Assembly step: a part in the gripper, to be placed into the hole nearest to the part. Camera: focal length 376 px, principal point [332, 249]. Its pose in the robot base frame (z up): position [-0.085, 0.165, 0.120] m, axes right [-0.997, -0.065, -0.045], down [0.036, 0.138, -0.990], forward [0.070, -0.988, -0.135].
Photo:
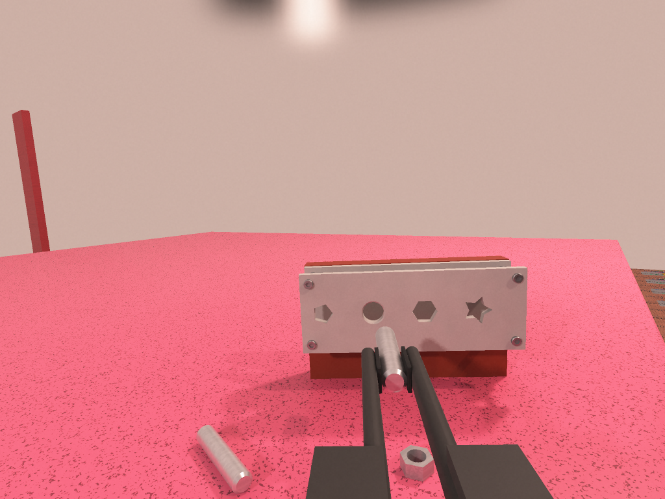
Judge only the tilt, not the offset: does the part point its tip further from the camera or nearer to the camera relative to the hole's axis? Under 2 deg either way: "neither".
neither
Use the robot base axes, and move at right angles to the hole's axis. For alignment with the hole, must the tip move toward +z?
no
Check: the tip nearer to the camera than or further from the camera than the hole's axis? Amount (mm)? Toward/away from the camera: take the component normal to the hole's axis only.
nearer, 0.6 mm
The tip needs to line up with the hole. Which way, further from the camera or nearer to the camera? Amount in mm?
further, 0.6 mm
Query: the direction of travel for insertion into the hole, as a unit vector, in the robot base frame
[0.00, -1.00, 0.00]
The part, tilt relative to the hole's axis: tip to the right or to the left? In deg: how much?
0 deg
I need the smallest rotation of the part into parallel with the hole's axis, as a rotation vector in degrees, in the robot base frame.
[0, 0, 0]
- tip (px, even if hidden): [384, 334]
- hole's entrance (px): [373, 312]
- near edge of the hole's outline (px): [371, 302]
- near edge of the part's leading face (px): [383, 328]
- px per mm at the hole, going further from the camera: 1.7
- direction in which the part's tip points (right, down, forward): [0.06, -0.14, 0.99]
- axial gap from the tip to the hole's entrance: 38.3 mm
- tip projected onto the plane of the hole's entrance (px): [380, 310]
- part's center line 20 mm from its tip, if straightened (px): [388, 351]
